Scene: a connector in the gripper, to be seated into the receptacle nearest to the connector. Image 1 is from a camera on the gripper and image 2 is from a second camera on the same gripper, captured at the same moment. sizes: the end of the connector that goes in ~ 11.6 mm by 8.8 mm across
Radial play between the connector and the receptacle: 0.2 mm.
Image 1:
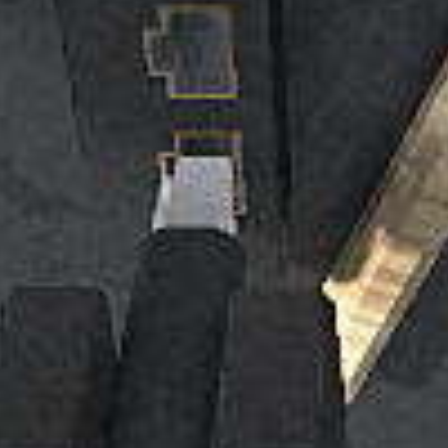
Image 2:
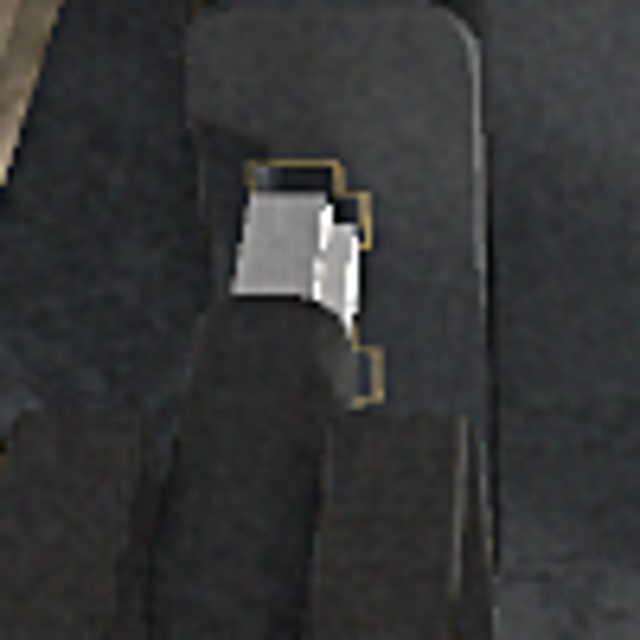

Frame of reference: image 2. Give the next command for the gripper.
It's lined up and straight, so slide it straight in.
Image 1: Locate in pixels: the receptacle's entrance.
(210, 173)
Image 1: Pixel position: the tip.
(207, 191)
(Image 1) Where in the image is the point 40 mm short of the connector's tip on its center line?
(172, 429)
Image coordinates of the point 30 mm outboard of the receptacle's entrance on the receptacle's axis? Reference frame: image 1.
(185, 338)
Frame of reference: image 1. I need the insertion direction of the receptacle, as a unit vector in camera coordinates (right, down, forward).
[0.02, -0.65, 0.76]
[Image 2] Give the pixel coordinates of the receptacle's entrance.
(298, 219)
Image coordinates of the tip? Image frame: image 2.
(294, 245)
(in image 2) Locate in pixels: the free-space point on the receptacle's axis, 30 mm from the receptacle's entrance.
(262, 458)
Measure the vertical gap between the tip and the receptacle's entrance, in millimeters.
3.6 mm
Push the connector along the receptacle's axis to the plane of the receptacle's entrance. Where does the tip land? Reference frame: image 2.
(298, 219)
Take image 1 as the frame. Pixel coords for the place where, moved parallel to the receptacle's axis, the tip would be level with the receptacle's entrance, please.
(210, 174)
